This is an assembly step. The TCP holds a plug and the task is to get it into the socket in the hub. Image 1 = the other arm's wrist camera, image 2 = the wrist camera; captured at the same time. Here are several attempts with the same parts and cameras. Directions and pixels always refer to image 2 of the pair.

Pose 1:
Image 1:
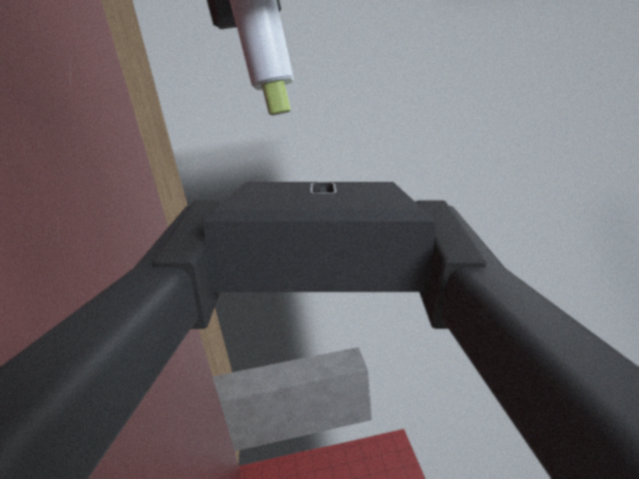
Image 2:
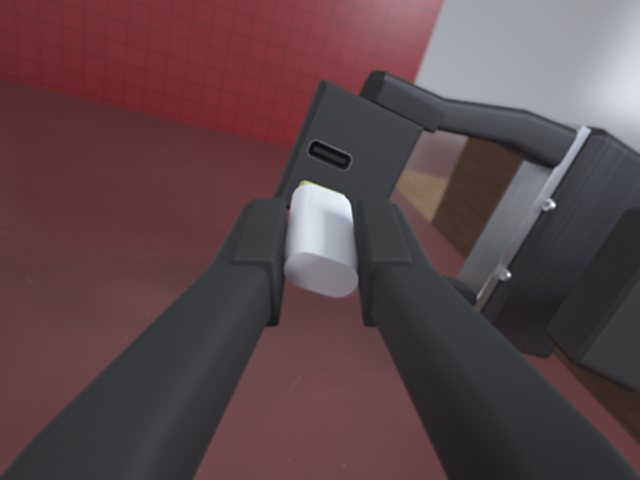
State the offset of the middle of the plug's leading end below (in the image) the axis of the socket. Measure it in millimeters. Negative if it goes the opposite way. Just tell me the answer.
9
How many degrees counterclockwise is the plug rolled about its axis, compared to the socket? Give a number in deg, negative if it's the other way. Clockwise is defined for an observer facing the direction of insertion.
3
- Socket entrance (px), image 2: [329, 155]

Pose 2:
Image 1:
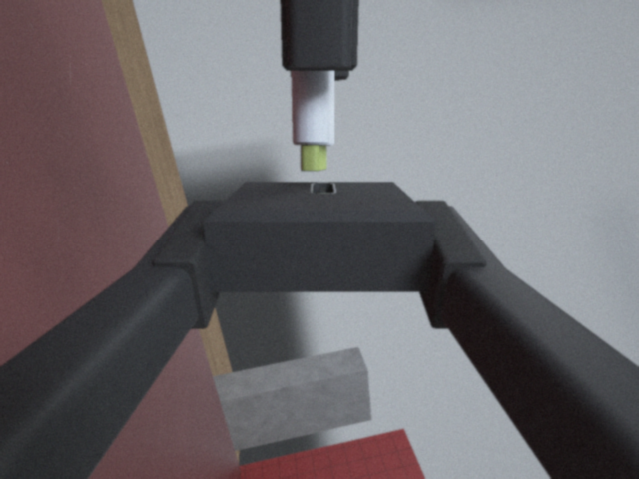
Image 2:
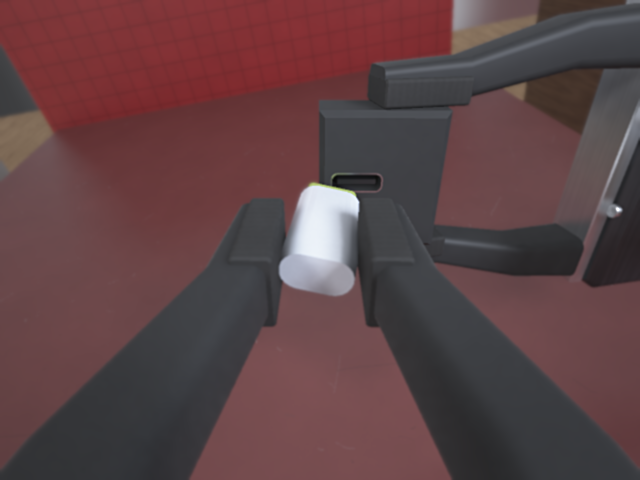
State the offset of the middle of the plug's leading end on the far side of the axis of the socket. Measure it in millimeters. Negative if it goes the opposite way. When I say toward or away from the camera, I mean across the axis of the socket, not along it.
1
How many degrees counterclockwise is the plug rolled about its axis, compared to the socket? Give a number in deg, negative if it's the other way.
-11
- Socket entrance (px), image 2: [356, 182]

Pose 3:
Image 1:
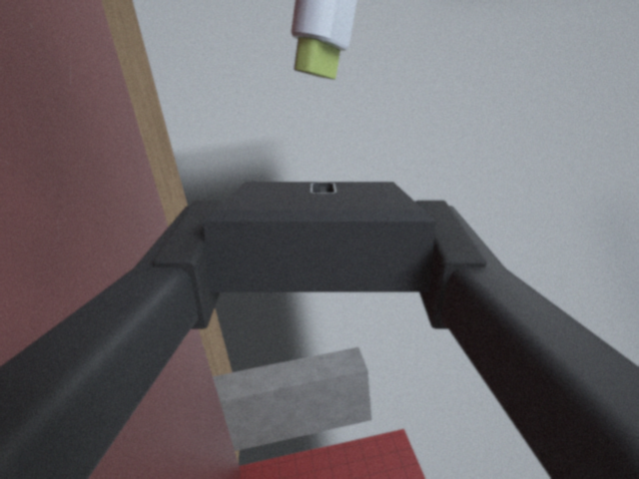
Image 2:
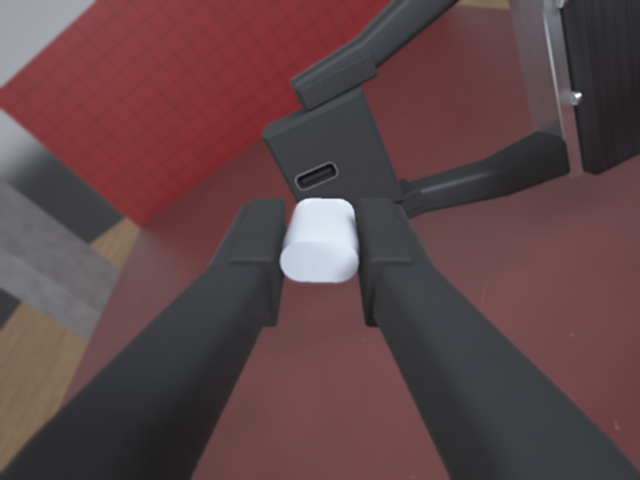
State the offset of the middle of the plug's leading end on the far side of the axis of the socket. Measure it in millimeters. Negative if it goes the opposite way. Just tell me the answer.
1
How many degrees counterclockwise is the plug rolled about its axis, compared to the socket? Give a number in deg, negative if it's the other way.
-25
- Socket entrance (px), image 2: [316, 176]

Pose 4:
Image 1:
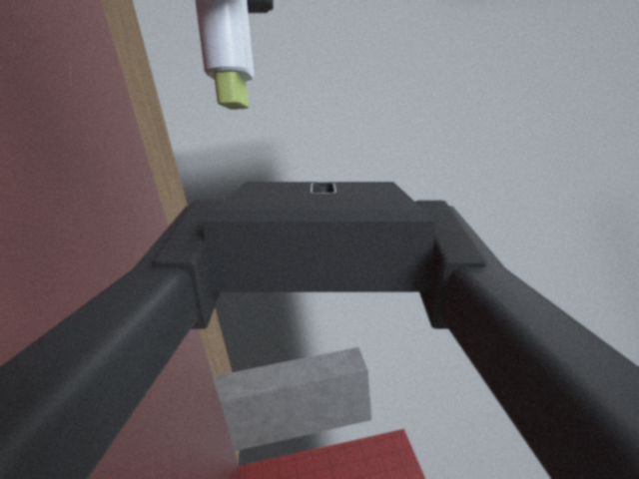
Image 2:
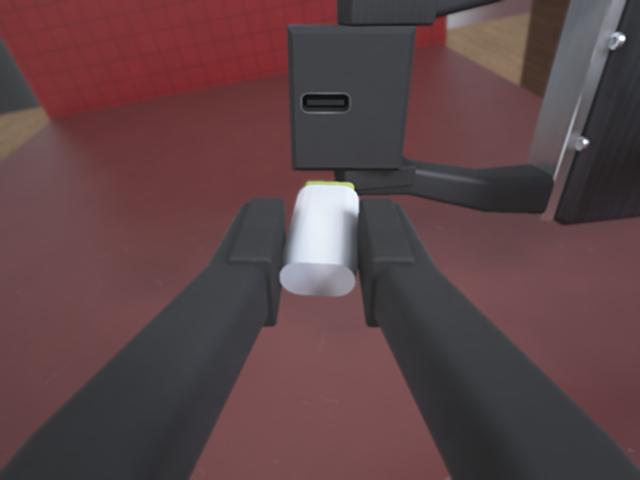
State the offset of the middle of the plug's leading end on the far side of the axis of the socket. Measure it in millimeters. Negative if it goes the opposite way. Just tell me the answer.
21
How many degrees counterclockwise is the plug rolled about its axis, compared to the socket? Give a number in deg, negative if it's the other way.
0
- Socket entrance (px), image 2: [325, 103]

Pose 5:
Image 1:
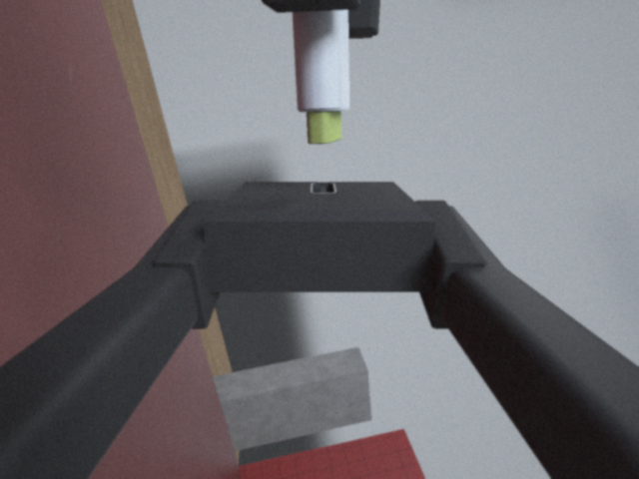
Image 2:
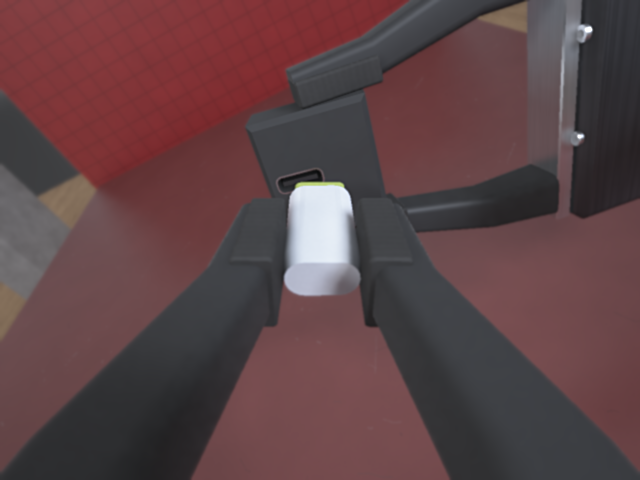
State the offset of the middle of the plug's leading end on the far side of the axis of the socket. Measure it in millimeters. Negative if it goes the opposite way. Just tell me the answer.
-3
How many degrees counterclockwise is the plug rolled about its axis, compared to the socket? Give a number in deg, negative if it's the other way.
-16
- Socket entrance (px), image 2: [300, 181]

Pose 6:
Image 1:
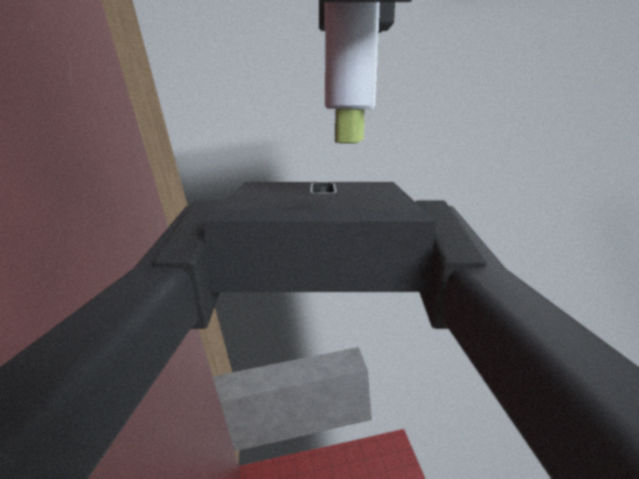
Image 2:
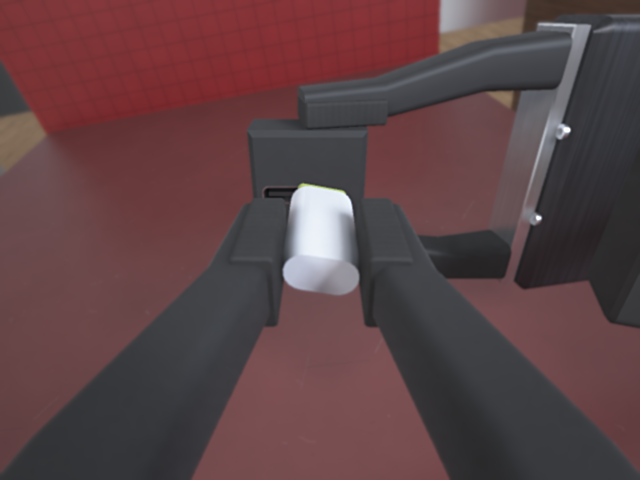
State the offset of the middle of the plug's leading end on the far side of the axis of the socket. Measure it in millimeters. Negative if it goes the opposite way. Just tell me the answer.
-7
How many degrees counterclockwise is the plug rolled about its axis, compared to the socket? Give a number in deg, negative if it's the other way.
-11
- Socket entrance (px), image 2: [286, 195]
